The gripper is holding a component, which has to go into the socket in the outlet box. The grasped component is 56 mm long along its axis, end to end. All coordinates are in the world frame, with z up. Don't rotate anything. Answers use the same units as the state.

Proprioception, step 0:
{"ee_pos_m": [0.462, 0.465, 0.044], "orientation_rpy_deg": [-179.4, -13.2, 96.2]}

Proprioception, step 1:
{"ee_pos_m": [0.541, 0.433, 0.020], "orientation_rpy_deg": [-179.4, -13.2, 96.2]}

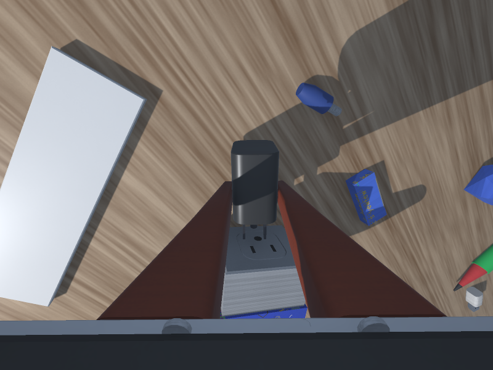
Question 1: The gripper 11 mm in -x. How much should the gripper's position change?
[-0.011, 0.000, 0.000]
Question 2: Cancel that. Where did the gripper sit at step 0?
[0.462, 0.465, 0.044]
